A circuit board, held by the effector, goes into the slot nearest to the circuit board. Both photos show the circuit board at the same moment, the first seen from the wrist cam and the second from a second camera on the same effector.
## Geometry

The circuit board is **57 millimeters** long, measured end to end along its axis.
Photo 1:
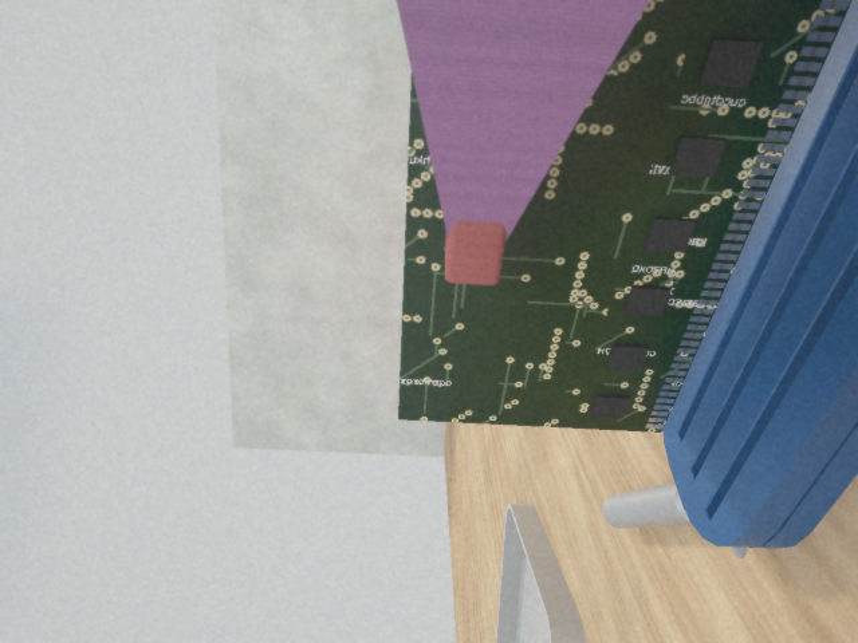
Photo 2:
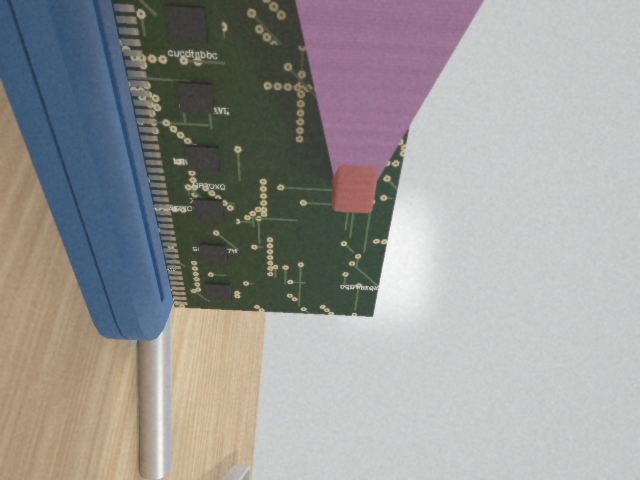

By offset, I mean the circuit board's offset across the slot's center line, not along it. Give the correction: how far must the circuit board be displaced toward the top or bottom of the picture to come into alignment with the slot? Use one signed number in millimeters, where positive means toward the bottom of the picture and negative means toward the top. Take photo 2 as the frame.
-1 mm
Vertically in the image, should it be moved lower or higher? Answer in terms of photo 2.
Higher
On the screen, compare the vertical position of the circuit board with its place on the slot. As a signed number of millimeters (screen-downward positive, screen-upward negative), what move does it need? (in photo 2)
-1 mm
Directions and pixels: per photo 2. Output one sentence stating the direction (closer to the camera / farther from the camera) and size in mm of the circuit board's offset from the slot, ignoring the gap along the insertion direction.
The circuit board is 1 mm closer to the camera.
